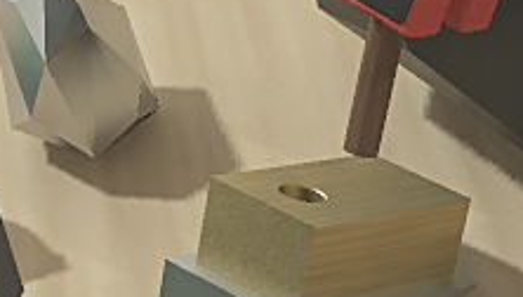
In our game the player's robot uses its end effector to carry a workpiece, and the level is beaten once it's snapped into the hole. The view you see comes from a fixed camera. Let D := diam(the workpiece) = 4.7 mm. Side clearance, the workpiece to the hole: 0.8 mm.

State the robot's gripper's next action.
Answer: Shift the workpiece 0.0064 m to the left and 0.0077 m away from the viewer. Then guide it straight in.
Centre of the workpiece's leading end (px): [360, 151]
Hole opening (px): [302, 193]
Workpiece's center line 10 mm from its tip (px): [376, 78]
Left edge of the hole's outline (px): [279, 188]
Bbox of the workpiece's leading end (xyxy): [343, 144, 377, 158]
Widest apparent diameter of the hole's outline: 47 px
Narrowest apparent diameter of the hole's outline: 14 px
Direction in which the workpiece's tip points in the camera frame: [-0.25, 0.88, 0.41]
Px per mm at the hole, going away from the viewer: 2.3
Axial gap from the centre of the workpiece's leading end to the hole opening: 0.0099 m
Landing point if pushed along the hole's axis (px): [346, 221]
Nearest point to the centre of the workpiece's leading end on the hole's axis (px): [316, 124]
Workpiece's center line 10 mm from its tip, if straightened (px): [375, 78]
